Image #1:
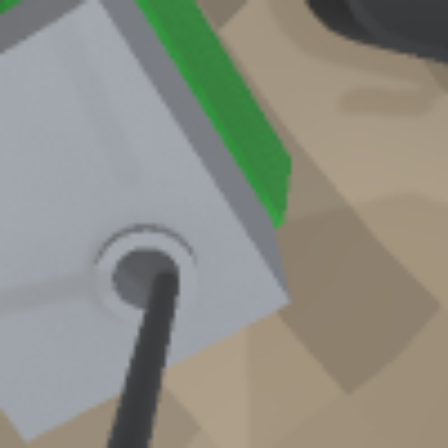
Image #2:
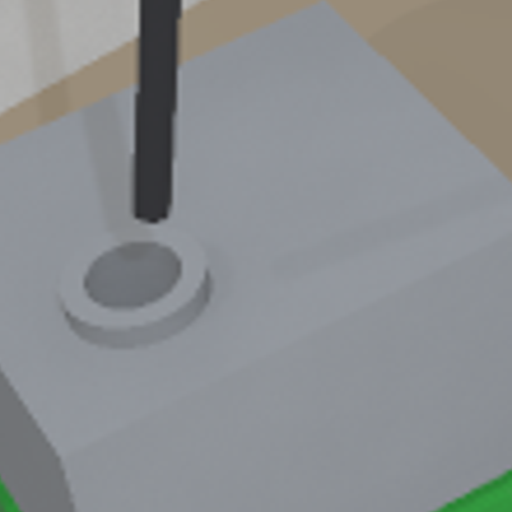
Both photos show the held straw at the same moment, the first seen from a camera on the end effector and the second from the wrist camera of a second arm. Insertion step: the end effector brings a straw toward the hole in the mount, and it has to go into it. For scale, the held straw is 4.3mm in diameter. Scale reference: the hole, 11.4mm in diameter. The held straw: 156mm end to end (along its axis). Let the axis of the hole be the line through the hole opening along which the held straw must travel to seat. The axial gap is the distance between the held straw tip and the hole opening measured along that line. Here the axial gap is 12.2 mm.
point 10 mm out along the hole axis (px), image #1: (146, 304)
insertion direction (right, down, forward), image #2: [0.13, 0.81, 0.58]
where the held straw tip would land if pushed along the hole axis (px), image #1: (165, 252)
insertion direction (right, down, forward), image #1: [0.06, -0.38, 0.92]
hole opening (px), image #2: (132, 275)
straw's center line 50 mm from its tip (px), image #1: (145, 373)
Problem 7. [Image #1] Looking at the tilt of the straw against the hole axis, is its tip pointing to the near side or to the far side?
far side
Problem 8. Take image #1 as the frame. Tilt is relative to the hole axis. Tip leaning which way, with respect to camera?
Away from the camera.
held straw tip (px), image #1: (166, 283)
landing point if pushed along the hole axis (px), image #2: (171, 291)
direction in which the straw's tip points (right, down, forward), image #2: [-0.09, 0.84, 0.53]
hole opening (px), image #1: (146, 278)
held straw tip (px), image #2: (151, 210)
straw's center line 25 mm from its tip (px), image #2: (159, 23)
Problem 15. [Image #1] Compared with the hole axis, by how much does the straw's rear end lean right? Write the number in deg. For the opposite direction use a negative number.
-4
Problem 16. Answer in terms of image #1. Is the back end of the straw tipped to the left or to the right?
left
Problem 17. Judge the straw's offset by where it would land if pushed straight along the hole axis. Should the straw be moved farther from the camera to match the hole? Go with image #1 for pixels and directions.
Yes
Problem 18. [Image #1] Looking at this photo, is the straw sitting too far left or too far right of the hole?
It's sitting too far right.
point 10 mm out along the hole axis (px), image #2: (116, 209)
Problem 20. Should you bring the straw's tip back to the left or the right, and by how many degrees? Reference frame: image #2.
The right, 13°
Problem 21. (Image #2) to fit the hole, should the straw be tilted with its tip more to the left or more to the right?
right
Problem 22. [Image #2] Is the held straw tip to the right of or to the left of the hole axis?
right
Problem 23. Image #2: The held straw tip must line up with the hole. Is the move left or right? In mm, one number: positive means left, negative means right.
4
